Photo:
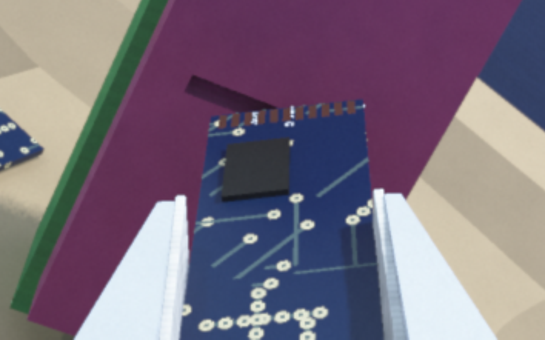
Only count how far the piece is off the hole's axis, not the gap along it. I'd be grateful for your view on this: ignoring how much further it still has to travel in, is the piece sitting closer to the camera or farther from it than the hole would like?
closer
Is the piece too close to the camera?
Yes.
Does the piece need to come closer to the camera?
No.
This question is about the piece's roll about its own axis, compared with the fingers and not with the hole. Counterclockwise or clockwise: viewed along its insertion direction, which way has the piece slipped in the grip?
It has slipped counterclockwise in the grip.
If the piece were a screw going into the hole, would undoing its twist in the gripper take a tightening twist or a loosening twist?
It would take a tightening twist of 6.7 degrees.
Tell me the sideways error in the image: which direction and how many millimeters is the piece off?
Right, 4.1 mm
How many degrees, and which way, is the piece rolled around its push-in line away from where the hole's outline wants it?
31.6° counterclockwise.
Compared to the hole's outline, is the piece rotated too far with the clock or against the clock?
against
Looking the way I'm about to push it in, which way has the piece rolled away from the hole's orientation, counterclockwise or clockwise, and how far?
Counterclockwise, 31.6°.
